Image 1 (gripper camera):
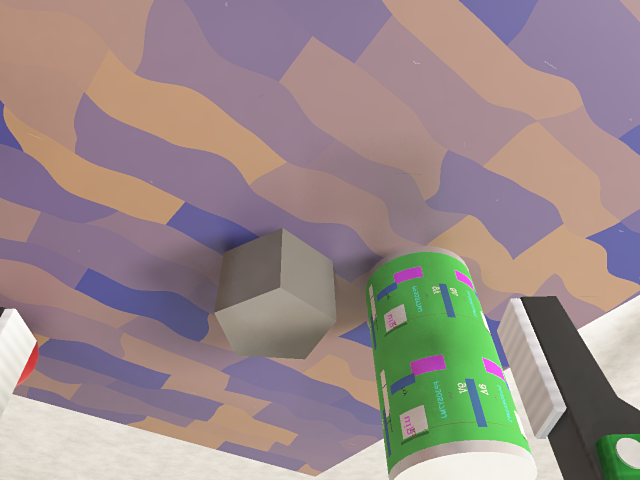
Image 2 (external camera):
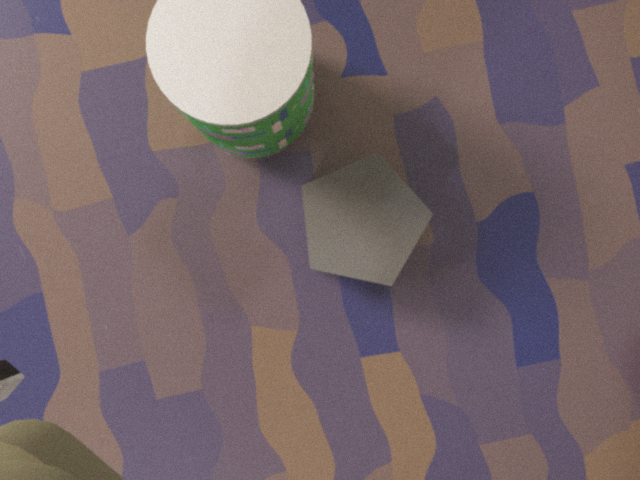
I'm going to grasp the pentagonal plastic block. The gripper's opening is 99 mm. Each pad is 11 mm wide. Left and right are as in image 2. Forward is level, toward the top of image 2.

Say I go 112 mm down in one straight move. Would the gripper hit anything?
No
